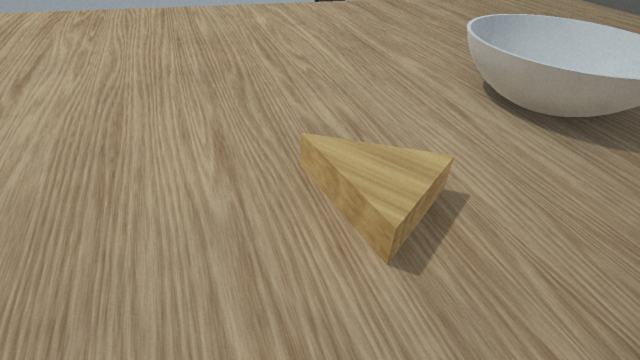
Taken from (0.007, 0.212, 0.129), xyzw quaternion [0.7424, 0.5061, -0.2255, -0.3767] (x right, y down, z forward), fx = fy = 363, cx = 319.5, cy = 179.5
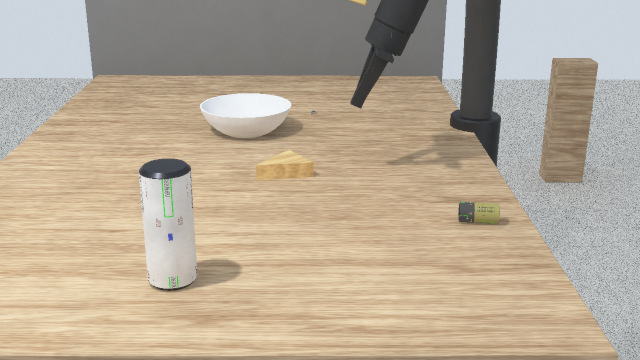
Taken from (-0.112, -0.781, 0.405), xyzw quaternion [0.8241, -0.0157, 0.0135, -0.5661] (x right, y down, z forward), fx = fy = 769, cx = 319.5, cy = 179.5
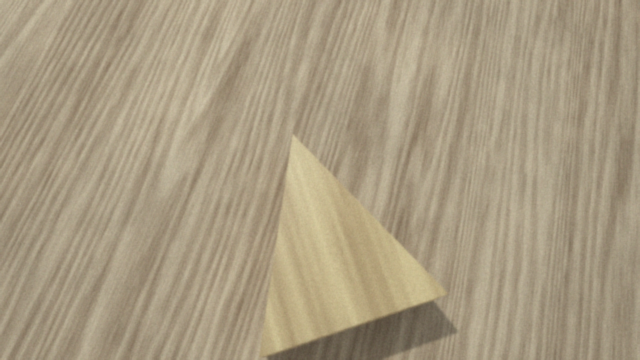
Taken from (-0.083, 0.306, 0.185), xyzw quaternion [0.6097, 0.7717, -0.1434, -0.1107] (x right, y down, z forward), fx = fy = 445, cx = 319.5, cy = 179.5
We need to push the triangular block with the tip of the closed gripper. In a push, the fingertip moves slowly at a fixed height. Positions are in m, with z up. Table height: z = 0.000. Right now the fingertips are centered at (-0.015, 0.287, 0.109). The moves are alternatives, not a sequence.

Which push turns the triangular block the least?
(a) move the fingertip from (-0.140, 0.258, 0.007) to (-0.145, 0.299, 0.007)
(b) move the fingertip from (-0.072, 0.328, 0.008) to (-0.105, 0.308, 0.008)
(b)

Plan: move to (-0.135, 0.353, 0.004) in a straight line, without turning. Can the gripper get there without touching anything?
No

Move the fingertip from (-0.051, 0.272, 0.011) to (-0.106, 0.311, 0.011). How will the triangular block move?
It slides, and turns counterclockwise by about 20° (seen from above).

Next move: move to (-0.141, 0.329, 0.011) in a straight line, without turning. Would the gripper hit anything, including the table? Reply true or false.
true

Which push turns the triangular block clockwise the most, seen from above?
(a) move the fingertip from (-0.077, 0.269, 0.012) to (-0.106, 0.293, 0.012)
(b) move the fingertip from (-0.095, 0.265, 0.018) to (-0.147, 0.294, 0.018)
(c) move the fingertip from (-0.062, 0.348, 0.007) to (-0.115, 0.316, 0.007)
(b)

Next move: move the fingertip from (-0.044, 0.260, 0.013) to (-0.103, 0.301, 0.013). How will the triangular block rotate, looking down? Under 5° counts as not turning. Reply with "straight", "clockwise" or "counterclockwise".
counterclockwise

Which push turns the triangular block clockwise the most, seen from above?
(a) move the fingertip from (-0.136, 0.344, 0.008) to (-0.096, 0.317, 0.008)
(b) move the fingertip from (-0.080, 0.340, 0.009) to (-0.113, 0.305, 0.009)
(a)

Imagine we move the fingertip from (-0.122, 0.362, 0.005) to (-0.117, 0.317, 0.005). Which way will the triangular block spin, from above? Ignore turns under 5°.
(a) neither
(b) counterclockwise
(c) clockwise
c

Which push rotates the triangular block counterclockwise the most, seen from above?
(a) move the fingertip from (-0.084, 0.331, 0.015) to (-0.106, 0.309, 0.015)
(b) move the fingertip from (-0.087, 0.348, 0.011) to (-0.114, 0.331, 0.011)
(b)
